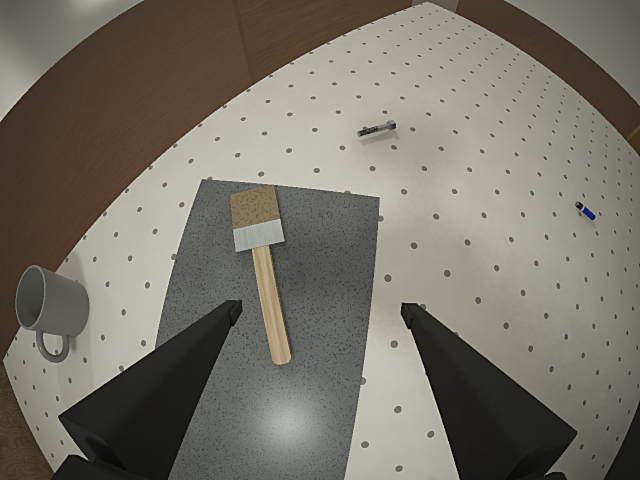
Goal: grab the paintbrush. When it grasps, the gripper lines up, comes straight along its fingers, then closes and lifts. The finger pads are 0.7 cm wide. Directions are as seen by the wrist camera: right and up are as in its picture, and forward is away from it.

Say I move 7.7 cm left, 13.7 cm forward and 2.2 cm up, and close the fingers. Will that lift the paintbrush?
Yes

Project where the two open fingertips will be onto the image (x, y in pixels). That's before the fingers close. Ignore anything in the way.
(208, 253) and (288, 254)
